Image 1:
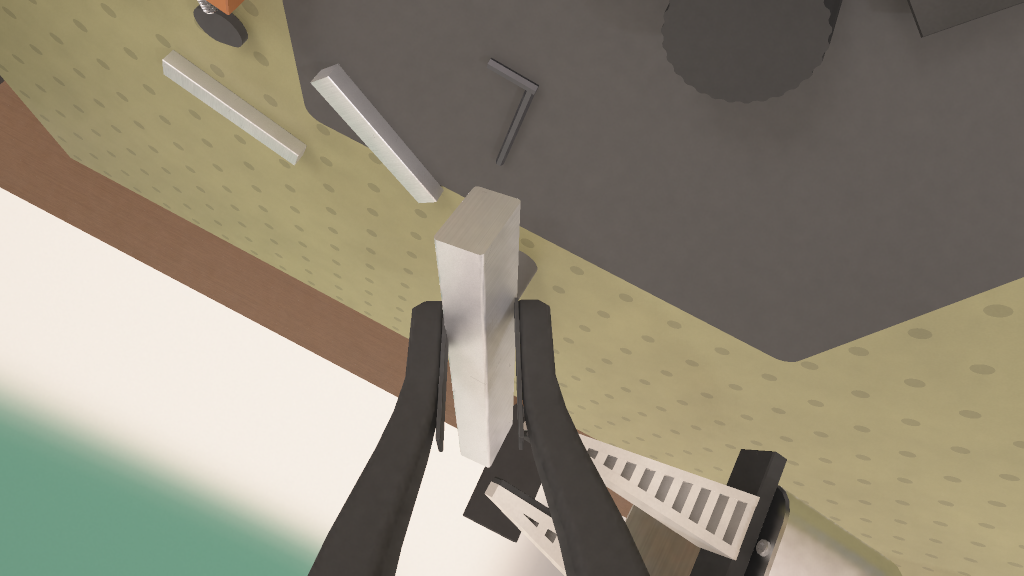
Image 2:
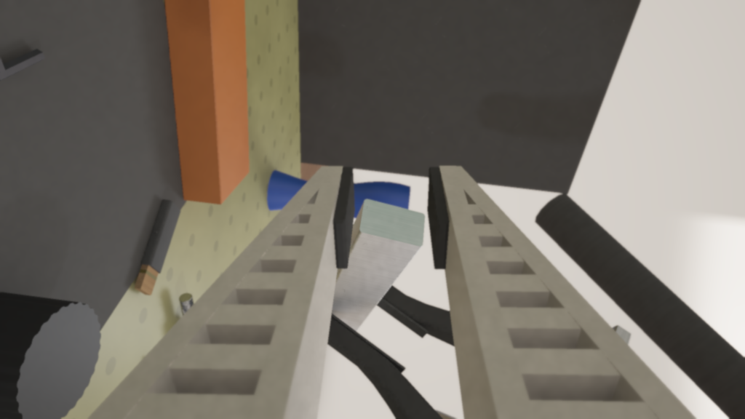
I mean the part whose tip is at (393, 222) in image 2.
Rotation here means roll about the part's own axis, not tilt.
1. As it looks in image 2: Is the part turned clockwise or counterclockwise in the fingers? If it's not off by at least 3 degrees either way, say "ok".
Counterclockwise
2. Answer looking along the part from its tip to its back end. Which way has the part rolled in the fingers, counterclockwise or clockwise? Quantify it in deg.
Counterclockwise, 27 degrees
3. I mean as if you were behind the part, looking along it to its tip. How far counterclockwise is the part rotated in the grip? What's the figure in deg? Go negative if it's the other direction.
-27
